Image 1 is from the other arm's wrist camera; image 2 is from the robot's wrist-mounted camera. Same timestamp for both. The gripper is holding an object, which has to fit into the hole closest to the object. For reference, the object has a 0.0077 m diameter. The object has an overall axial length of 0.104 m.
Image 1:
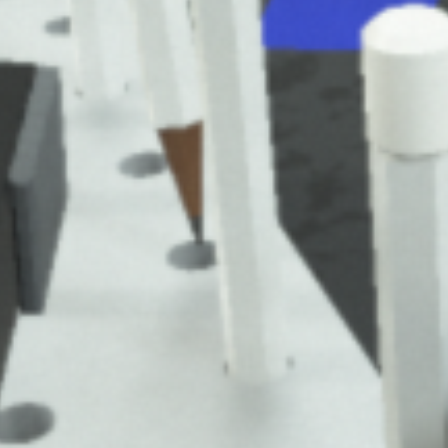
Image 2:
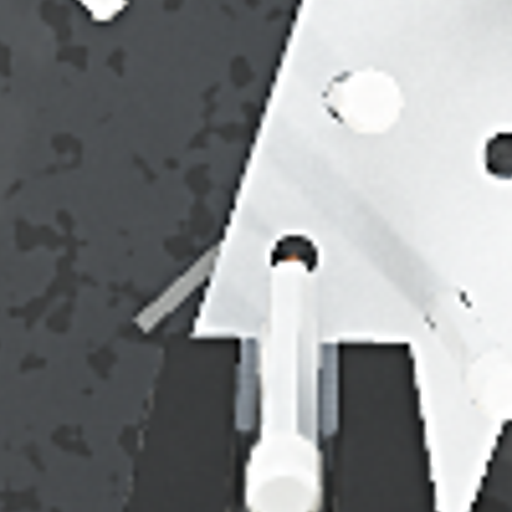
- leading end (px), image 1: (199, 244)
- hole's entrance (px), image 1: (195, 255)
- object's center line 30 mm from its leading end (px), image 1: (162, 31)
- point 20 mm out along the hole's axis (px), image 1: (181, 121)
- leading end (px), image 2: (292, 254)
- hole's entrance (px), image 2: (294, 257)
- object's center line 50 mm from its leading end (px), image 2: (289, 341)
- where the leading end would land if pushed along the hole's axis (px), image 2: (292, 253)
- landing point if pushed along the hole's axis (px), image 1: (201, 256)
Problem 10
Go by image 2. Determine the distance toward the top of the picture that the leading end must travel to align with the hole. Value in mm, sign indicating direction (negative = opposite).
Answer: -0.8
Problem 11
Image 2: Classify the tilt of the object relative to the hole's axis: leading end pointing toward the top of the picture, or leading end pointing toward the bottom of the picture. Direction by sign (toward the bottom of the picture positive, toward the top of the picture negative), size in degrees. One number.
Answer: -7
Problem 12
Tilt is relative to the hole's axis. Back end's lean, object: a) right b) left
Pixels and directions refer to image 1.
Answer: b
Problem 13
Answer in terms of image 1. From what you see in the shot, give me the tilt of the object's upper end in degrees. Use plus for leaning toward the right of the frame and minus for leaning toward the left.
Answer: -3°
